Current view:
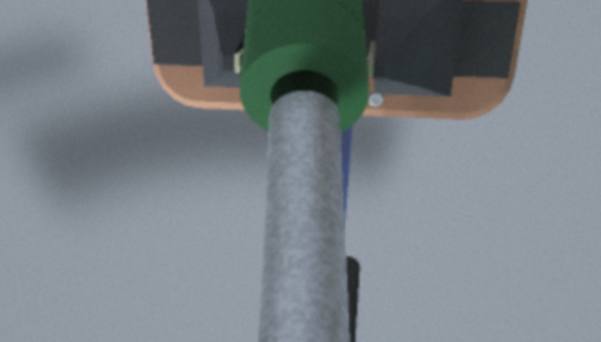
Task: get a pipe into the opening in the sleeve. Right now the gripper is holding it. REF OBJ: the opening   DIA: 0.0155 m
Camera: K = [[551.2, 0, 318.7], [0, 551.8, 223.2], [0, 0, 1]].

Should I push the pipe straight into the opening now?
Yes. It's lined up and straight, so push it straight in.
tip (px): [304, 117]
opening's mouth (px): [304, 96]
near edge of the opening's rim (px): [304, 69]
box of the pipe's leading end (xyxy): [269, 91, 339, 140]
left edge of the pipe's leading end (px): [269, 117]
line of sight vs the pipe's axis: 46 degrees
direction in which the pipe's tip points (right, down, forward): [-0.01, -0.84, 0.55]
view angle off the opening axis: 44 degrees
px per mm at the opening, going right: 4.5
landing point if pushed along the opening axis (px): [304, 96]
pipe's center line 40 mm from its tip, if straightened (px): [303, 282]
